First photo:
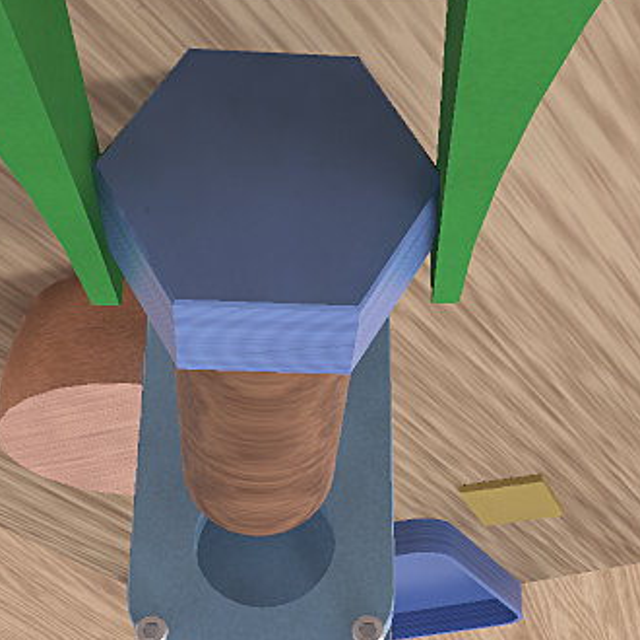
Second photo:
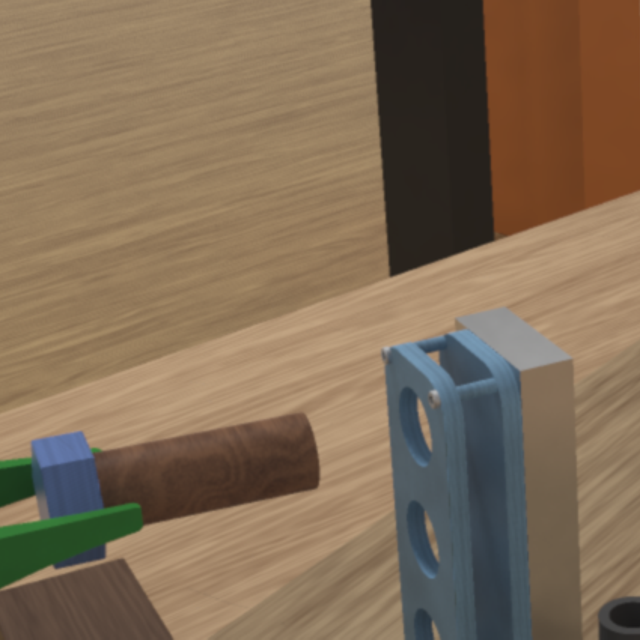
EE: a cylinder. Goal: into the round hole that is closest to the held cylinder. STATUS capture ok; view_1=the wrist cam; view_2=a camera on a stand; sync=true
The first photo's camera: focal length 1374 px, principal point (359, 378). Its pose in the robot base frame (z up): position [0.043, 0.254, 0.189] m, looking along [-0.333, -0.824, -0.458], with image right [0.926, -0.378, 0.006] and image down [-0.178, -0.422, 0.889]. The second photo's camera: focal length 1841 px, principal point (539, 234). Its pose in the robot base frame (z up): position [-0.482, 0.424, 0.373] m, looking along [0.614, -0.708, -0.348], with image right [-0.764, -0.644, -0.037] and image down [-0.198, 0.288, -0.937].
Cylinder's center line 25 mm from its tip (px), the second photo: (235, 465)
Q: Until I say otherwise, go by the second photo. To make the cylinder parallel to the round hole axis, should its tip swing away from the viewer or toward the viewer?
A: Away
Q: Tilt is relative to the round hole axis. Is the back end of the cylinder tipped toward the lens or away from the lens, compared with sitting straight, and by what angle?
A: Away from the lens, 3°
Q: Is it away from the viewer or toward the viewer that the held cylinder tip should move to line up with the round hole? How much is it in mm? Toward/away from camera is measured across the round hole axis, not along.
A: 0.3 mm toward
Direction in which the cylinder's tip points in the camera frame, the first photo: [-0.08, 0.45, 0.89]
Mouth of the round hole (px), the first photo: (264, 539)
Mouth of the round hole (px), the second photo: (415, 426)
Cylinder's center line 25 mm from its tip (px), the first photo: (261, 402)
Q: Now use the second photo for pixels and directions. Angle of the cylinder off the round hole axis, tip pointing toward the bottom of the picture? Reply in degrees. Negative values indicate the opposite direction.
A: 2
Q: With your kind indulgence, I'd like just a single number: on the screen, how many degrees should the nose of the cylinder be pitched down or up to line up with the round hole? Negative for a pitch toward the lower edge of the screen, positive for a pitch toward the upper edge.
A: +2°
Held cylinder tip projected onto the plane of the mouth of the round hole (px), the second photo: (414, 424)
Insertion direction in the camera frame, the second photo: [0.89, -0.19, 0.41]
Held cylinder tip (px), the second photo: (308, 450)
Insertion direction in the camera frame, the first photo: [-0.02, 0.46, 0.89]
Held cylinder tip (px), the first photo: (258, 464)
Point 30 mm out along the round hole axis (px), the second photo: (333, 447)
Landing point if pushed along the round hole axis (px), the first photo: (268, 542)
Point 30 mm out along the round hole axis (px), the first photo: (257, 480)
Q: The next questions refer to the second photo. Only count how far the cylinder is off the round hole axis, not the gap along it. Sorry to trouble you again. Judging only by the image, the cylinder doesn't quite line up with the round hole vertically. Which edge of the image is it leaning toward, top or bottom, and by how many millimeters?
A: Top, 0.9 mm
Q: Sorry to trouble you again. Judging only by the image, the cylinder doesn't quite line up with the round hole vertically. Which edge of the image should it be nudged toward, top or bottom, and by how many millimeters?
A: Bottom, 0.9 mm
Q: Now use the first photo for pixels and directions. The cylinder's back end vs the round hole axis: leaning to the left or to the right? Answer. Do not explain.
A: Right
